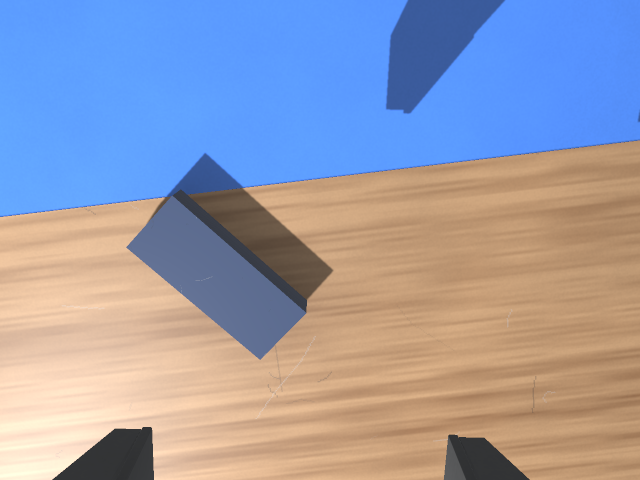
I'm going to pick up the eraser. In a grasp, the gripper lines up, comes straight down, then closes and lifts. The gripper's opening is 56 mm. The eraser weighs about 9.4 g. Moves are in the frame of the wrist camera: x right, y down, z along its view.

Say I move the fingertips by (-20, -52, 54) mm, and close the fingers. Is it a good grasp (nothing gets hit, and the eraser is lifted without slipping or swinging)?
No.

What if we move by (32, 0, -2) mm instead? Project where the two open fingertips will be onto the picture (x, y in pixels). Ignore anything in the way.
(321, 470) and (615, 477)

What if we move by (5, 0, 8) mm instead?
(188, 451) and (459, 457)
